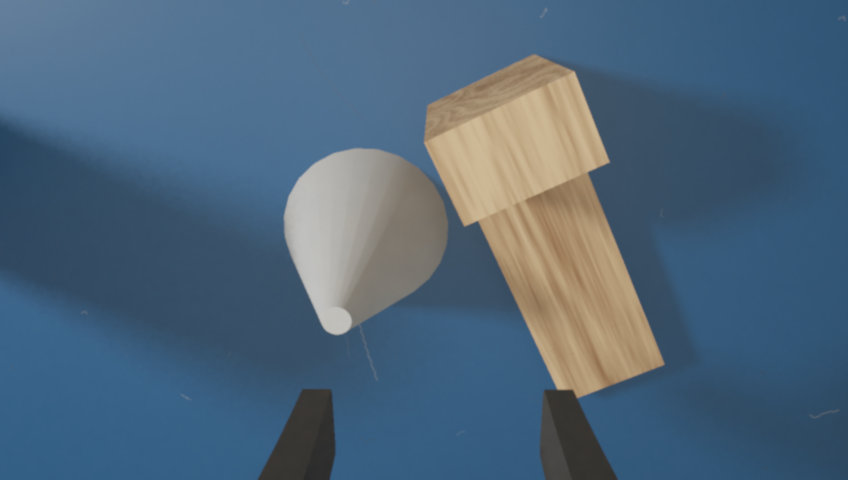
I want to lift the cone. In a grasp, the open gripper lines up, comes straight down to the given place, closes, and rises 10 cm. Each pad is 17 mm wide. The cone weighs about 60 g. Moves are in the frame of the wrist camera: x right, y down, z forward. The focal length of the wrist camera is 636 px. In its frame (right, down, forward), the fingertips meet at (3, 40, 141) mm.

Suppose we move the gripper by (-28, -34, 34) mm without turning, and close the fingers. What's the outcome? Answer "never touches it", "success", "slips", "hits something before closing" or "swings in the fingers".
success

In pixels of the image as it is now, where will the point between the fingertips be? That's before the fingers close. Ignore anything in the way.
(334, 260)
